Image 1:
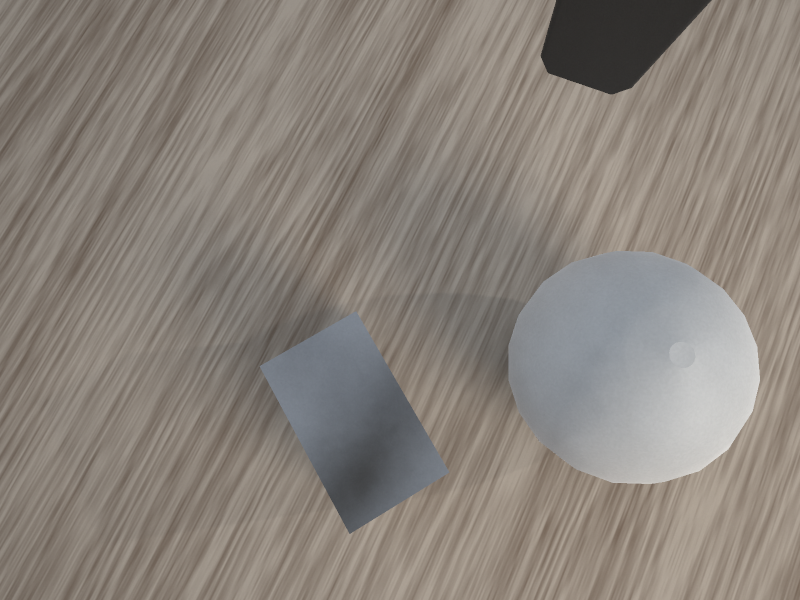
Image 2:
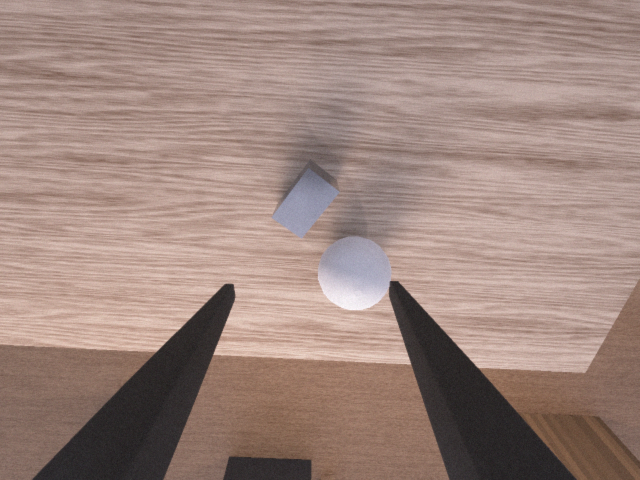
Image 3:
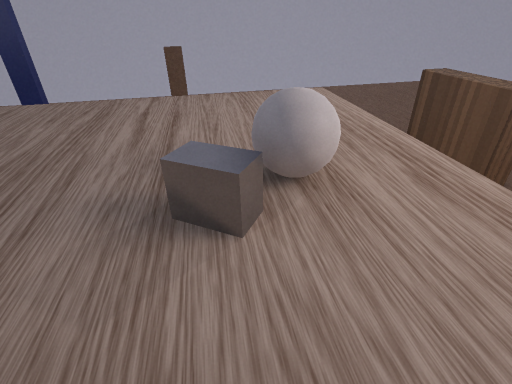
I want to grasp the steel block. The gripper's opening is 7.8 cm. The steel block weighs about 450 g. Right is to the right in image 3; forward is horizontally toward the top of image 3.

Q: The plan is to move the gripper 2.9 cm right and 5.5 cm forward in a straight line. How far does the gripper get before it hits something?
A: All the way
